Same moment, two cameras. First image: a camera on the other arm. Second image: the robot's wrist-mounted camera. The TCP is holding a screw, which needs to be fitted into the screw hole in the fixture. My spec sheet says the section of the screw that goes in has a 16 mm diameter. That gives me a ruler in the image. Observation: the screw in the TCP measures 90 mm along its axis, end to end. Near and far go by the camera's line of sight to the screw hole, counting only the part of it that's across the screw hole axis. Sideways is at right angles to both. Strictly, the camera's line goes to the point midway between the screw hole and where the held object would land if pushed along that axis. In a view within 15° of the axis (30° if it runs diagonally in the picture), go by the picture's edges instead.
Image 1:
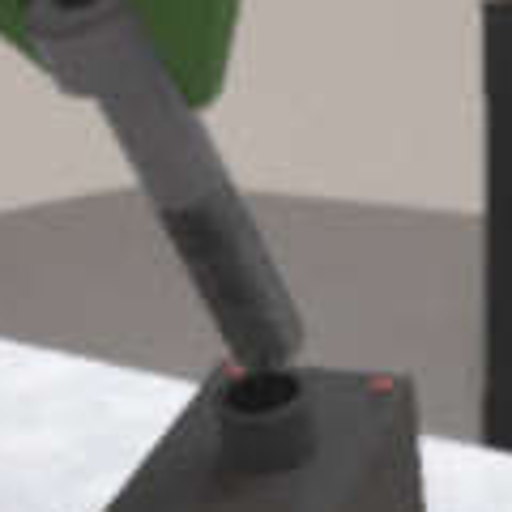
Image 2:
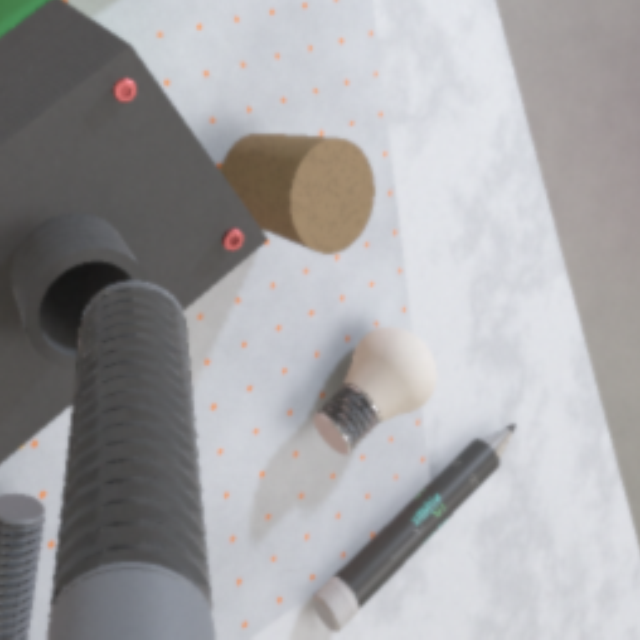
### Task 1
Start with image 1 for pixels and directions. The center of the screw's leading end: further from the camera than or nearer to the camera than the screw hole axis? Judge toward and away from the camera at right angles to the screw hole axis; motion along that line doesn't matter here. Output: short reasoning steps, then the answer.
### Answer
Image 1: tip at (269, 344), screw hole at (261, 392)
Image 2: tip at (133, 324), screw hole at (89, 309)
Let g be the gap along the axis, d the offset away from image 1's camera, and s the offset to the right in image 1
s ≈ 3.2 mm
In image 1 it looks 9.4 mm out along the axis: 0.85 g + 0.53 d = 9.4
In image 2 it looks 5.0 mm out along the axis: 0.54 g - 0.54 d + 0.65 s = 5.0
Solving: g = 8.9 mm, d = 3.5 mm
So: Further

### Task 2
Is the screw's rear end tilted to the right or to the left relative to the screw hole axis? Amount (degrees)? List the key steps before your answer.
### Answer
Tip at (269, 344)
50 mm back along its center line: (176, 162)
If it were straight, that would be at (230, 118)
The difference has a component of 60.5 px to the left
At about 5.37 px/mm, that's 60.5 / 5.37 = 11.3 mm
Its rear end leans asin(11.3 / 50) = 13° that way, so its tip points to the right
So: 13 deg left

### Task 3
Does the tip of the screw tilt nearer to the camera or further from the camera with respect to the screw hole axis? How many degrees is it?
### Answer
13 deg further

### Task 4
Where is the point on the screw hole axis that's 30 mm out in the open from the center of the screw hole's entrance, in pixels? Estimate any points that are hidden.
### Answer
(239, 263)

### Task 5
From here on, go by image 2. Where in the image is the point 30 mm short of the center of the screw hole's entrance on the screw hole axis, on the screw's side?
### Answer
(150, 434)

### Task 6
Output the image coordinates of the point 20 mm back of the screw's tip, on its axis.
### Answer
(133, 426)

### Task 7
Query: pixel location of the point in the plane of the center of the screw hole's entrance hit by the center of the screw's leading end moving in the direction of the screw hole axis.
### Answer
(117, 295)

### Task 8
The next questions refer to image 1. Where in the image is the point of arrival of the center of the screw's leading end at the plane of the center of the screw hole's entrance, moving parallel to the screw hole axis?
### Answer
(275, 380)
